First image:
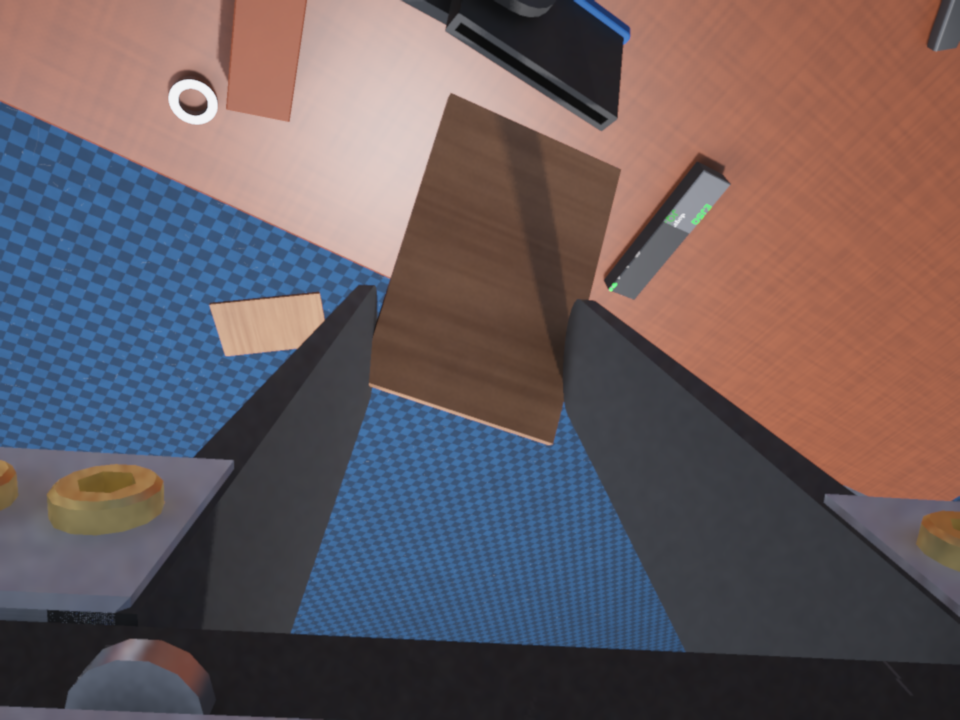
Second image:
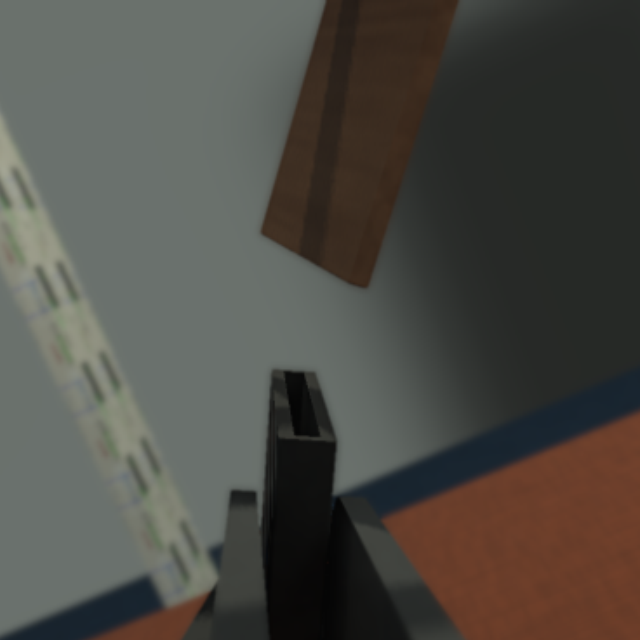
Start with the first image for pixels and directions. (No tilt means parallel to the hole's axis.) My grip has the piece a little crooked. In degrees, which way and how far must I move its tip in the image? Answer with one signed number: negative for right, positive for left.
7.0°
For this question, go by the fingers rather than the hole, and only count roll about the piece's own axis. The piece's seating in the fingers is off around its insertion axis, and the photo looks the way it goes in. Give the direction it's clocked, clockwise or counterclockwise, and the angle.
clockwise, 15.4°
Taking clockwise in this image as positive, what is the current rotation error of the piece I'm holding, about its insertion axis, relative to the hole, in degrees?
-12.1°
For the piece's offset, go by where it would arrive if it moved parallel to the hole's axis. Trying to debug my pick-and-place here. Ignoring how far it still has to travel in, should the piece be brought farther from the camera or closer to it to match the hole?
Closer
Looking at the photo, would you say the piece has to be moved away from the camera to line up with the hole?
No
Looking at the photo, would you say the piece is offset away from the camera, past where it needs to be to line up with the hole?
Yes
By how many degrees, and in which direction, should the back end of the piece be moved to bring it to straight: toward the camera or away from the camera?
10.7°, toward the camera
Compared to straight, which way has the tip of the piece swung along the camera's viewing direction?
Toward the camera
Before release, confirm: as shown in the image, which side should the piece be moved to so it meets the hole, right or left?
Left
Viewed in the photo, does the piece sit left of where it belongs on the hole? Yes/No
No
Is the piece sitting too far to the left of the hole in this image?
No
